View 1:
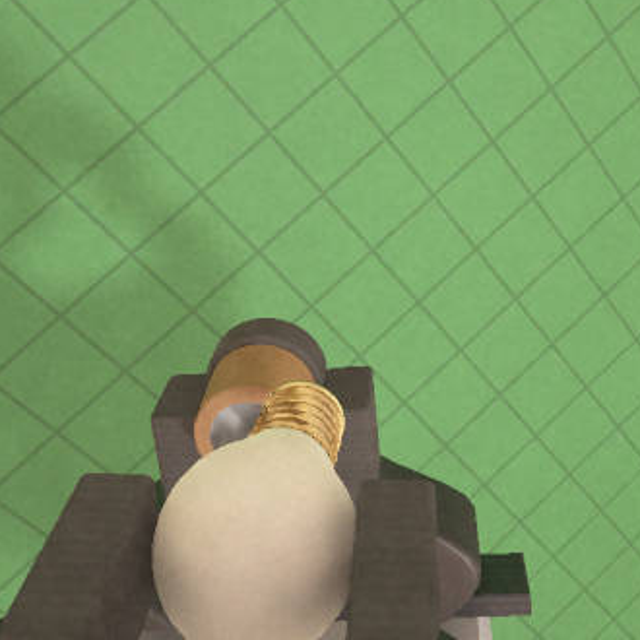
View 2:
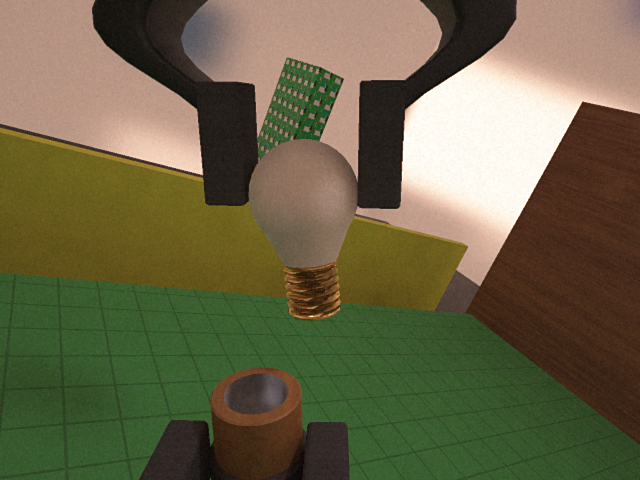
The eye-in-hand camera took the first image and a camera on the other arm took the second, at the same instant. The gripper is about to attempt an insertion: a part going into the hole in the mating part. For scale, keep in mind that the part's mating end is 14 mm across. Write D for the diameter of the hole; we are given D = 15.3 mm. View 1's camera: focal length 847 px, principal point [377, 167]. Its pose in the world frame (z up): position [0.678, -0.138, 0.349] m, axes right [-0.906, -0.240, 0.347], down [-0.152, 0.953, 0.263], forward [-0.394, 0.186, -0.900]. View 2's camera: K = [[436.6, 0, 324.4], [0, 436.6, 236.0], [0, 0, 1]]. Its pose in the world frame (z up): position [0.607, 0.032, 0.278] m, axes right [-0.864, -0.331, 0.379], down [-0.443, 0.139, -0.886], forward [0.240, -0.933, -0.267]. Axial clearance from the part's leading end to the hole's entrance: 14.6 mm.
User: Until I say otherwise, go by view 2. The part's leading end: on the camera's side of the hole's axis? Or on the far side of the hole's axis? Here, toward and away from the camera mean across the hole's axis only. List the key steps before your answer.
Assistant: View 2: leading end at [314, 310], hole at [256, 392]
View 1: leading end at [304, 416], hole at [250, 437]
Let g be the gap along the axis, d the offset away from view 2's camera, and s the offset to the right in view 2
s ≈ 15.1 mm
In view 2 it looks 18.4 mm out along the axis: 0.8 g + 0.59 d - 0.05 s = 18.4
In view 1 it looks -5.3 mm out along the axis: 0.62 g - 0.7 d - 0.36 s = -5.3
Solving: g = 14.6 mm, d = 12.7 mm
Answer: far side

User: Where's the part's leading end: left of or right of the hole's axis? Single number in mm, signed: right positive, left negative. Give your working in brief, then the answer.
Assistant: Leading end at [314, 310], hole at [256, 392]
Gap along the axis ≈ 14.6 mm
Pushed straight in, it lands at [315, 359]
Its miss has a component of 59.8 px right
Scale that way ≈ 3.95 px/mm
Offset = 59.8 / 3.95 = 15.1 mm
Answer: 15.1

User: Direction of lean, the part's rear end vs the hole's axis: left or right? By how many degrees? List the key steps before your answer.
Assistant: Leading end at [314, 310]
30 mm back along its center line: [304, 196]
If it were straight, that would be at [313, 197]
The difference has a component of 8.8 px left
At about 4.13 px/mm, that's 8.8 / 4.13 = 2.1 mm
Its rear end leans asin(2.1 / 30) = 4° that way, so its leading end points right
Answer: left, 4°

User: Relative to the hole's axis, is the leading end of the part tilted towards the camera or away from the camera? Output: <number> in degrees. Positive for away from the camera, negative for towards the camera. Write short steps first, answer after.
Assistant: If it were straight, the part would be seen about 63° from end-on
It's seen about 67° from end-on
Its rear end leans 67 - 63 = 4° away from the camera, so its leading end points towards the camera
Answer: -4
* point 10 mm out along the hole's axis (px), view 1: [240, 472]
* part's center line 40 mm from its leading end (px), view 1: [237, 602]
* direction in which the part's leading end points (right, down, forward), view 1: [0.12, -0.28, 0.95]
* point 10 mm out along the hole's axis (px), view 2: [254, 356]
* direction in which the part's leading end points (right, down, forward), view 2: [0.08, 0.97, 0.24]
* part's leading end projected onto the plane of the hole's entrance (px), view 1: [313, 367]
